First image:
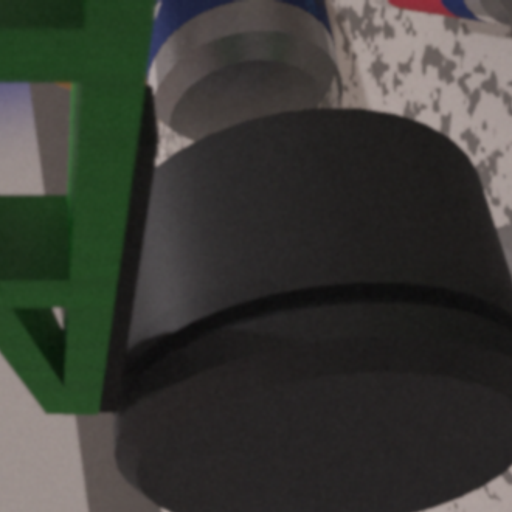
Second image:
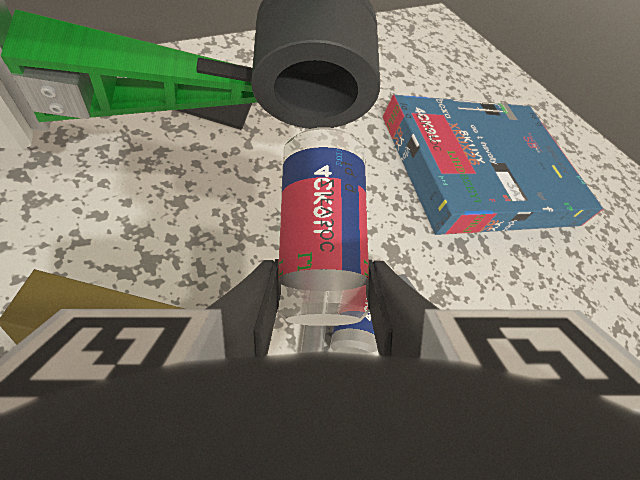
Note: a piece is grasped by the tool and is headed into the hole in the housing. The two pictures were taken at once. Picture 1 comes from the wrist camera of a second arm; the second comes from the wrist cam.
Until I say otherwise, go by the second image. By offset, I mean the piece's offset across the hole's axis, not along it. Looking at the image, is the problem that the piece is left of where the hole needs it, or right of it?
It's right of it.

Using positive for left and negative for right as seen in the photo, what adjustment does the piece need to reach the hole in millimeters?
+2 mm

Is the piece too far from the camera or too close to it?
Too close to the camera, by 1 mm.

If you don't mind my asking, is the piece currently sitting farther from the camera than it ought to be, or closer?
closer

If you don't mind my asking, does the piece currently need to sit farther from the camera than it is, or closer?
farther
